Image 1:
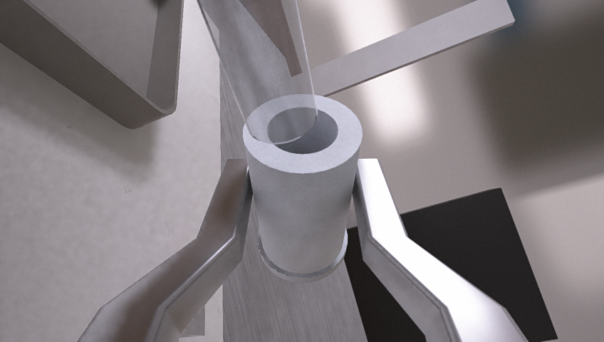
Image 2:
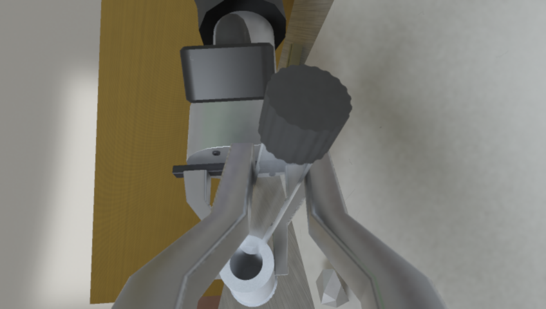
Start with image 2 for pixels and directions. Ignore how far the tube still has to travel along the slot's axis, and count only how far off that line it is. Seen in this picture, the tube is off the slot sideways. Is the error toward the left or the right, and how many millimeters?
Toward the right, 3.5 mm
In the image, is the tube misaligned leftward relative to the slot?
No
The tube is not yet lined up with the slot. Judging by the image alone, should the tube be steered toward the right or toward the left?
Toward the left
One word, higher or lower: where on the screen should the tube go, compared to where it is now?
lower
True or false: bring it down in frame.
True
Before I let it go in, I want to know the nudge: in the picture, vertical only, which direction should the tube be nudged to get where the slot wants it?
Down
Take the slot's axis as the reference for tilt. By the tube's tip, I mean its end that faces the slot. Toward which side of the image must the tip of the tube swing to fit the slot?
Right
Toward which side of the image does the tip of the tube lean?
Left
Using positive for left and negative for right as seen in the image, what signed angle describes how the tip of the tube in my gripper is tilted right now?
10.7°
